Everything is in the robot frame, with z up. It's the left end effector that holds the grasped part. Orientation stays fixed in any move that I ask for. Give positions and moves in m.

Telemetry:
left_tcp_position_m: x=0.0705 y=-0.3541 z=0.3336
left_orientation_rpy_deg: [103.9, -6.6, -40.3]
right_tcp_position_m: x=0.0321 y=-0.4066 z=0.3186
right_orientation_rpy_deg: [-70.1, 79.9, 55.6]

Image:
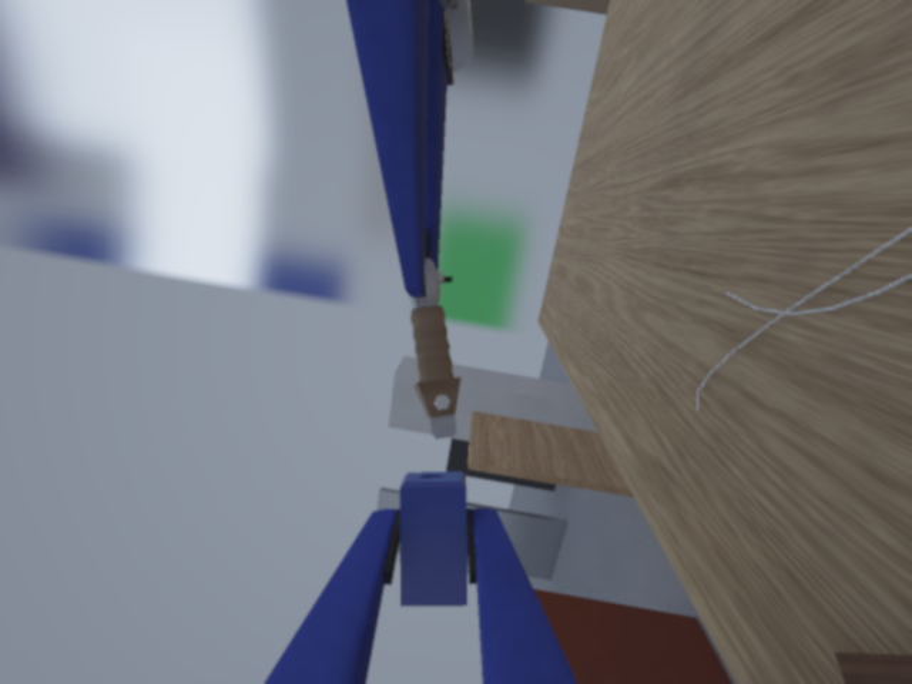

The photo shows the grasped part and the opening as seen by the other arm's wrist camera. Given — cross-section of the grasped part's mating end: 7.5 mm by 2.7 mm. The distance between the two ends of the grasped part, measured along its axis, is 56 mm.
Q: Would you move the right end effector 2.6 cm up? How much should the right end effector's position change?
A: x=0.0000 y=0.0000 z=0.0260
